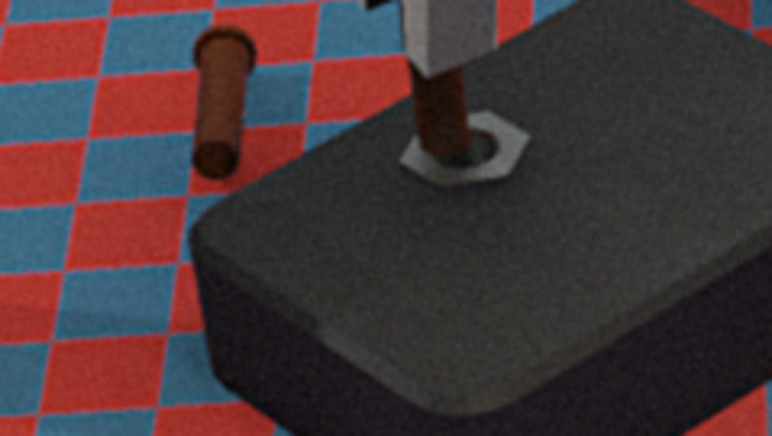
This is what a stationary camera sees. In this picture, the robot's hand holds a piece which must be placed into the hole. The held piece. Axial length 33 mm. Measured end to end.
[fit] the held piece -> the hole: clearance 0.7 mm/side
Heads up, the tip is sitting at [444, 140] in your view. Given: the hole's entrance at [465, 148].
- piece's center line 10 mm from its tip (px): [437, 88]
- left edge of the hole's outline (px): [434, 152]
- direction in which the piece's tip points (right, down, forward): [0.13, 0.81, 0.58]
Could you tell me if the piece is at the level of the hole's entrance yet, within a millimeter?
yes
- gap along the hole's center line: 0.1 mm
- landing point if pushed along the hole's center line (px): [444, 141]
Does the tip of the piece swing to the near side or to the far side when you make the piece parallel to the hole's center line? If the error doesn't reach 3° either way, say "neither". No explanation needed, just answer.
neither
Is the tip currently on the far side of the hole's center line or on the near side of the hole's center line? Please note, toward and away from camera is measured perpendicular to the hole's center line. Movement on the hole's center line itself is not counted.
far side
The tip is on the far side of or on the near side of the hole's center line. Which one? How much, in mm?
far side, 2.7 mm
